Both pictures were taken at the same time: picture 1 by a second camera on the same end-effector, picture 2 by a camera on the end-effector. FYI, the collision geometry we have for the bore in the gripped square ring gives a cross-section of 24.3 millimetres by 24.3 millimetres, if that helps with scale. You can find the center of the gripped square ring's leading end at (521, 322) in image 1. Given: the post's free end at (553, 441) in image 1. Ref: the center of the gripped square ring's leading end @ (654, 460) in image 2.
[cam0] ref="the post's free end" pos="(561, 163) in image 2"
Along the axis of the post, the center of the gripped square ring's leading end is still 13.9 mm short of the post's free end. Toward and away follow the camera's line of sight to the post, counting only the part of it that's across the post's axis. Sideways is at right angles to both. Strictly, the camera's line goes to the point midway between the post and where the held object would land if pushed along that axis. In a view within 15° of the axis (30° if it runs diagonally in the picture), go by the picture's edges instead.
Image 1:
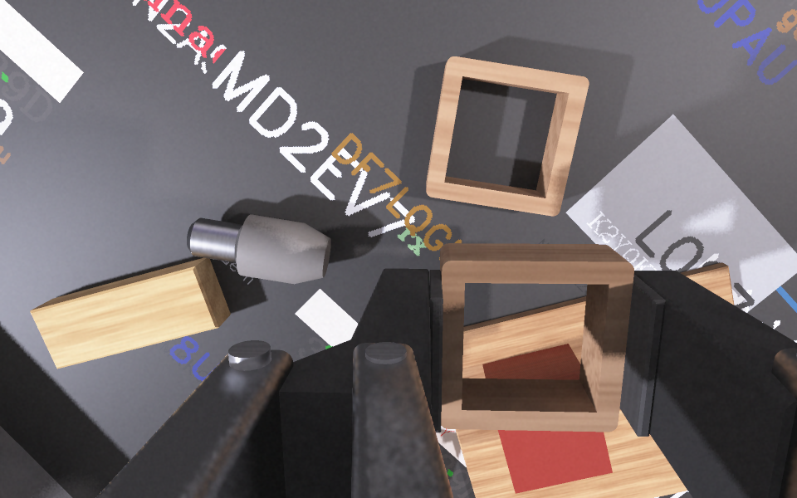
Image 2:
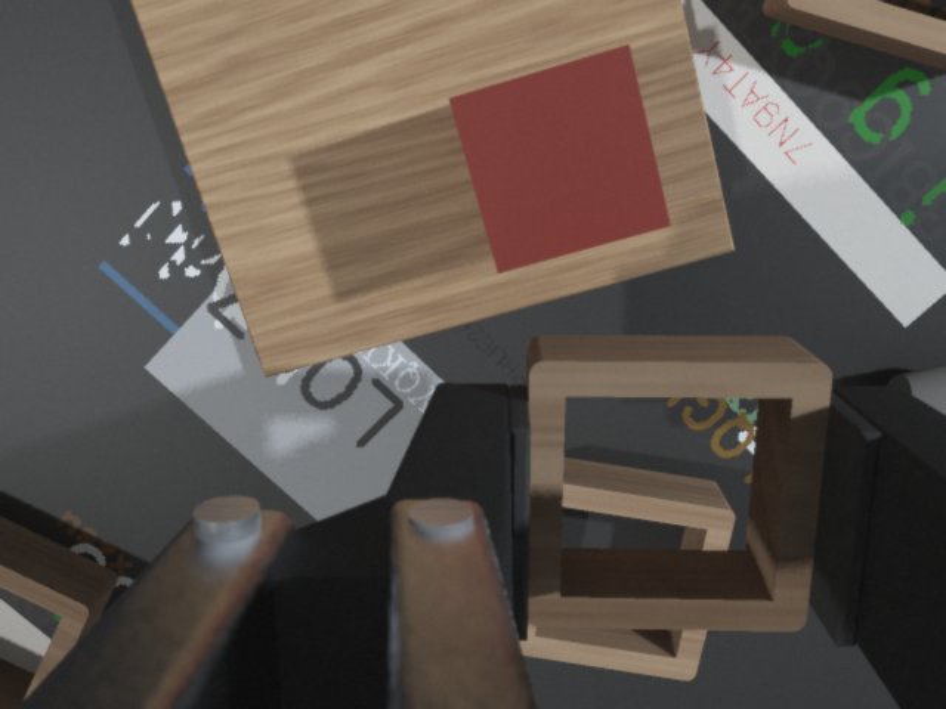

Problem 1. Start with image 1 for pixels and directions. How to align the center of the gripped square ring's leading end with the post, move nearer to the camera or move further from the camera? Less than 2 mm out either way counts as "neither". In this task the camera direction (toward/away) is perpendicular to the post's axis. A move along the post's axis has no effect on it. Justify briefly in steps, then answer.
Leading end at (521, 322), post at (553, 441)
Gap along the axis ≈ 13.9 mm
Pushed straight on, it lands at (510, 298)
Its miss has a component of 149.0 px nearer to the camera
Scale that way ≈ 4.0 px/mm
Offset = 149.0 / 4.0 = 37.2 mm
Answer: Further

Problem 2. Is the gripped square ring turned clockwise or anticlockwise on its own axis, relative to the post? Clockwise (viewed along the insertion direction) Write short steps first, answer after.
Across its leading end, its midline runs from (439, 321) to (604, 323)
Matched to the post, that would run from (441, 342) to (603, 302)
So it's rolled about 16° clockwise
Answer: Clockwise
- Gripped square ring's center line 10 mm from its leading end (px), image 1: (530, 344)
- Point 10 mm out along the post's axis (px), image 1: (563, 468)
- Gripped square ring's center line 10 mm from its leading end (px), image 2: (668, 493)
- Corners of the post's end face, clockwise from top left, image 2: (448, 98), (629, 44), (671, 226), (497, 273)
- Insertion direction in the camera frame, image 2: [0.04, -0.26, 0.97]
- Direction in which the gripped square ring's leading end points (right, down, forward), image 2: [0.04, -0.26, 0.97]
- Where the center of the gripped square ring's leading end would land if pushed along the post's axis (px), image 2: (637, 422)
